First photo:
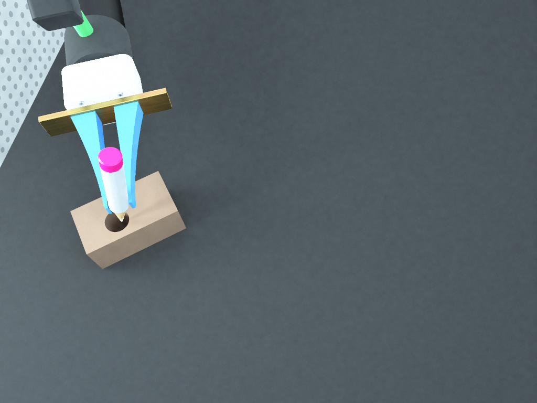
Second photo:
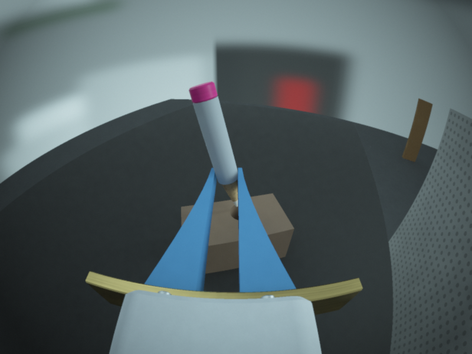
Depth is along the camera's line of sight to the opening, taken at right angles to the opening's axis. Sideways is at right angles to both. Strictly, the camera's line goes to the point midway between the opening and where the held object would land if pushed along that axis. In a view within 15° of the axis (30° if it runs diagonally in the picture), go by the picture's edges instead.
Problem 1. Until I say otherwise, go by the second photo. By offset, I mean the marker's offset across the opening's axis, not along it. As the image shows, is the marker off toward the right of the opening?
No

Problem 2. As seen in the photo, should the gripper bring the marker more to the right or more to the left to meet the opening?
It should bring it more to the right.

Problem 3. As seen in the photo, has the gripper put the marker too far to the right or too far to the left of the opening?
It has put it too far to the left.

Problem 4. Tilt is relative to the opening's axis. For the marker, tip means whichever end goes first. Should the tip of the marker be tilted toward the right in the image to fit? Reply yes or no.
no

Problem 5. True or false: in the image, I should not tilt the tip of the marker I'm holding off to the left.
False

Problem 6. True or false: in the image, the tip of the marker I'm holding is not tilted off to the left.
True

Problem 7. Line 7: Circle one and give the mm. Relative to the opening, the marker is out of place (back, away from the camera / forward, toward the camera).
Back, away from the camera, 2.9 mm

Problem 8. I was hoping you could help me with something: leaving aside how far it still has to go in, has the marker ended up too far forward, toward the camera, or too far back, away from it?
back
